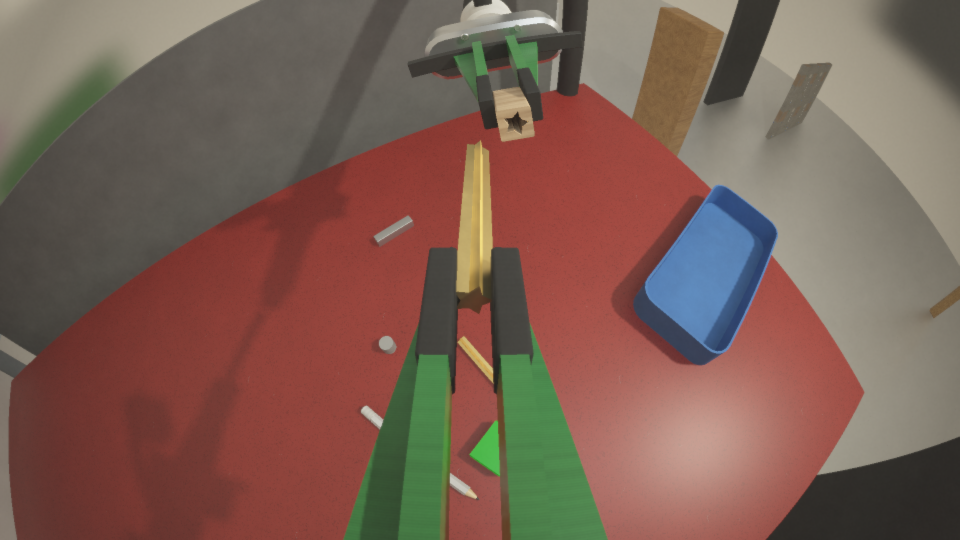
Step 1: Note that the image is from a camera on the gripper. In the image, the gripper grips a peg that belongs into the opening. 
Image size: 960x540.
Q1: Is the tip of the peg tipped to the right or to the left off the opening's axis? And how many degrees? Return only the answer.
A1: 1° right
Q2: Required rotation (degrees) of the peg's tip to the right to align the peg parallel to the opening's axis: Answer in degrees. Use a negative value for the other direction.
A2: -1
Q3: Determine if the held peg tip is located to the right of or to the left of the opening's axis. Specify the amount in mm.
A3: 17 mm left
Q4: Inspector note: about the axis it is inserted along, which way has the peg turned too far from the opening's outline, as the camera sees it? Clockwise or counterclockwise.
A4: clockwise
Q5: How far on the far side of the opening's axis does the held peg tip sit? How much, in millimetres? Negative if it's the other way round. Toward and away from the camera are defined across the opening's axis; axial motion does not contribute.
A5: 9
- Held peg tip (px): (476, 150)
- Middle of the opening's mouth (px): (515, 124)
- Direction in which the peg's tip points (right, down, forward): [0.00, -0.66, 0.75]
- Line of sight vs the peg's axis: 23°
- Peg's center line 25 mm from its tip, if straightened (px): (476, 177)
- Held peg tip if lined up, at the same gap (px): (516, 125)
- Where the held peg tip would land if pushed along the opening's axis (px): (476, 148)
